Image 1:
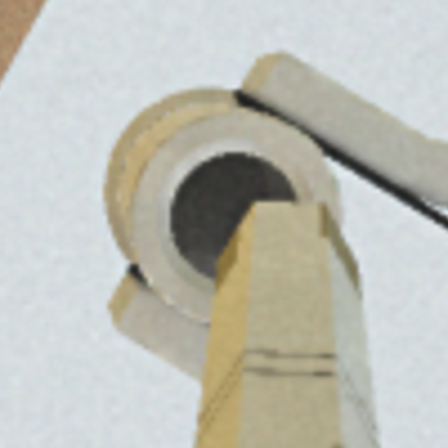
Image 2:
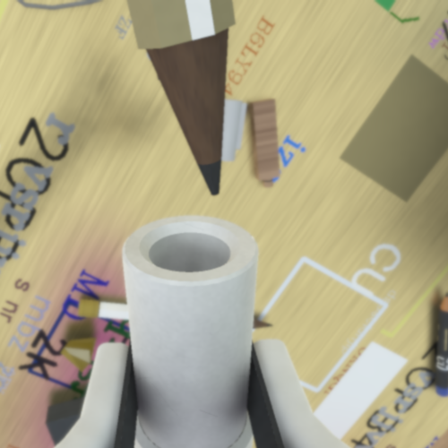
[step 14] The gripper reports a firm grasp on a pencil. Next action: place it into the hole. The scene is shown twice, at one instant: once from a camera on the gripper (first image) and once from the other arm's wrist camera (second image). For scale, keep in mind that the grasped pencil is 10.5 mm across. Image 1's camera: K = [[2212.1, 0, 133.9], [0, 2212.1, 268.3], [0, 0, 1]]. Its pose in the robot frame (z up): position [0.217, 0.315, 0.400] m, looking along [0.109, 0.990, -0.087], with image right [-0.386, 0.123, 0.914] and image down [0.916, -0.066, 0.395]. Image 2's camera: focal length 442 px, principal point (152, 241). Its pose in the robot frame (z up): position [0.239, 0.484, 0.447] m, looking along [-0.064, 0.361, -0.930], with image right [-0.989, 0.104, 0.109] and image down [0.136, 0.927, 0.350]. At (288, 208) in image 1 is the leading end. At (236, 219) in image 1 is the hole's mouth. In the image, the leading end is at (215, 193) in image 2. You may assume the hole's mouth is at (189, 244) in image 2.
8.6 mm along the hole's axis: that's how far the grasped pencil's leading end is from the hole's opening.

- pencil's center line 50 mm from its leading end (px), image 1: (287, 386)
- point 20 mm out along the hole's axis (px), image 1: (255, 238)
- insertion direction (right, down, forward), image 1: [-0.03, -0.09, 1.00]
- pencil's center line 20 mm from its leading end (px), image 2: (183, 20)
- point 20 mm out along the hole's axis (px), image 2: (187, 97)
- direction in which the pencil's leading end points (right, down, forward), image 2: [0.23, 0.85, 0.47]
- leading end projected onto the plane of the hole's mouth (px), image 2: (214, 252)
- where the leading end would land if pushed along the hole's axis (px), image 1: (279, 201)
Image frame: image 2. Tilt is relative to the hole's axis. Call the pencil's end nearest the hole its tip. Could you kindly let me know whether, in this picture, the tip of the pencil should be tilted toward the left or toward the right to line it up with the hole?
The tip should be tilted toward the left.
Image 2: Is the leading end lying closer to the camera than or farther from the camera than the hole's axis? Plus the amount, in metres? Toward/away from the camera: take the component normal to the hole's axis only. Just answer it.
closer, 0.002 m
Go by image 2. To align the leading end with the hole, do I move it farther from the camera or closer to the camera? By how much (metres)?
farther, 0.002 m
